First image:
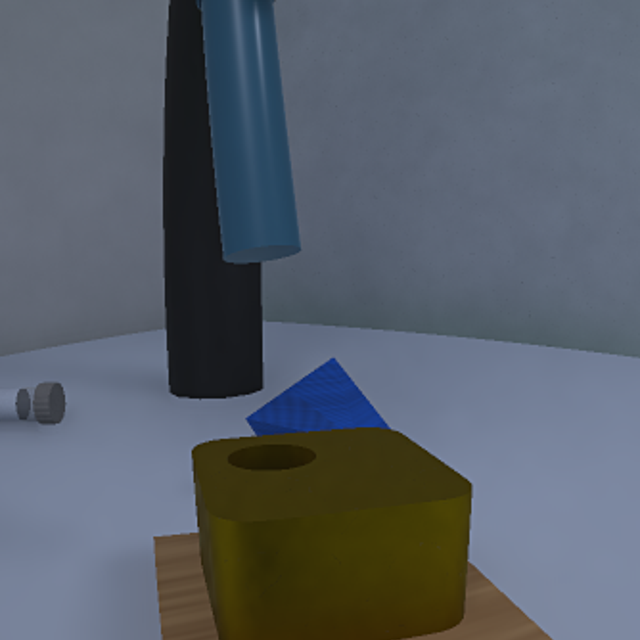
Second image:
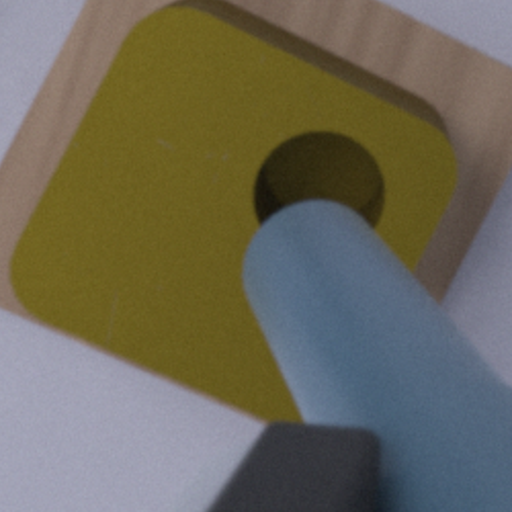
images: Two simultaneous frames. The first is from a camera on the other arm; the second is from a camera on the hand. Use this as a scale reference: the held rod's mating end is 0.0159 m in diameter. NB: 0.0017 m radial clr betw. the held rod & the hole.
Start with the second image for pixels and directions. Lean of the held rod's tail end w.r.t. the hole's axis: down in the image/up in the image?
Down

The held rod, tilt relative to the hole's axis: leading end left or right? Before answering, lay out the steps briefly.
Leading end at x=312, y=267
50 mm back along its center line: x=424, y=438
If it were straight, that would be at x=287, y=431
The difference has a component of 137.5 px right
At about 12.47 px/mm, that's 137.5 / 12.47 = 11.0 mm
Its tail end leans asin(11.0 / 50) = 13° that way, so its leading end points left
Answer: Left

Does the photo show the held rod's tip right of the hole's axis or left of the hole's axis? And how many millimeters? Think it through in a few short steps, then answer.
Leading end at x=312, y=267, hole at x=319, y=195
Gap along the axis ≈ 42.6 mm
Pushed straight in, it lands at x=324, y=191
Its miss has a component of 5.1 px right
Scale that way ≈ 6.93 px/mm
Offset = 5.1 / 6.93 = 0.7 mm
Answer: Right, 0.7 mm

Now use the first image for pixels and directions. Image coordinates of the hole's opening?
x=271, y=456

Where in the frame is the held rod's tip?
x=262, y=254

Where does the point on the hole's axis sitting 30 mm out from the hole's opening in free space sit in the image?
x=267, y=316

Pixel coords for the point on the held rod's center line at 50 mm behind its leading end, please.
x=240, y=39

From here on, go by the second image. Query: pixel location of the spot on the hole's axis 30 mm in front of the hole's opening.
x=310, y=245

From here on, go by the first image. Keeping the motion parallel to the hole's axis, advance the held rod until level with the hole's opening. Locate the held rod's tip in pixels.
x=267, y=456

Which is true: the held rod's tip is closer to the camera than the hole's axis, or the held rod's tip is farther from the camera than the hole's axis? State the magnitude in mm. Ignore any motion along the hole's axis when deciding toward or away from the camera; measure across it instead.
Farther, 0.3 mm
